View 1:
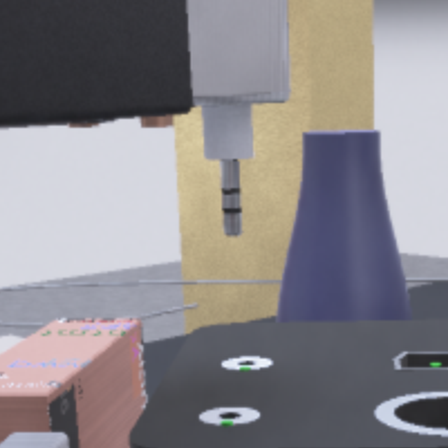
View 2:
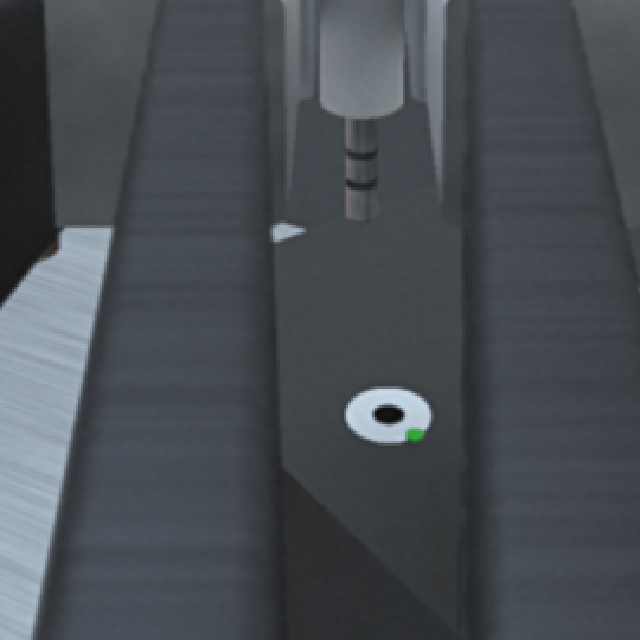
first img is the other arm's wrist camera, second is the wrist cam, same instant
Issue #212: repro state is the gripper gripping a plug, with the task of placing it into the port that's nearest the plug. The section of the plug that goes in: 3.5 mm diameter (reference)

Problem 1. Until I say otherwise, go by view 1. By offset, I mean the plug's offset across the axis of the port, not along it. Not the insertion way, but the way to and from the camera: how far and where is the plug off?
2.7 mm too far from the camera

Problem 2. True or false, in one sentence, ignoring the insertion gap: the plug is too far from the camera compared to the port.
True, it is too far from the camera.

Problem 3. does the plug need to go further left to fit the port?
no

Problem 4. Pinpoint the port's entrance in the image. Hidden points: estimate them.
[246, 363]

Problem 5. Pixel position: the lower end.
[233, 235]

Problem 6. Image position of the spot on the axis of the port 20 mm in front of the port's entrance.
[242, 257]

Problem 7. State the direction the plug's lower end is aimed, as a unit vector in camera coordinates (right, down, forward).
[0.03, 0.96, 0.29]

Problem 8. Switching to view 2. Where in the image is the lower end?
[361, 217]

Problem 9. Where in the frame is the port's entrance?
[388, 414]

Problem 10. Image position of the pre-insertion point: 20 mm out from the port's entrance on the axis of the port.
[389, 253]

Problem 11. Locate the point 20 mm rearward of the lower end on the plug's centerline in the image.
[361, 47]

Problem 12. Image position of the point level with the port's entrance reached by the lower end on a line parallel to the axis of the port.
[361, 409]

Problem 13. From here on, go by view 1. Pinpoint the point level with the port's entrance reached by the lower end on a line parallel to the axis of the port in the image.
[238, 360]

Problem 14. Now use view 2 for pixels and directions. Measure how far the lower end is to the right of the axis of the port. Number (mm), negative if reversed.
-3.1

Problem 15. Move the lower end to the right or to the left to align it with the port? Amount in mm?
right, 3.1 mm
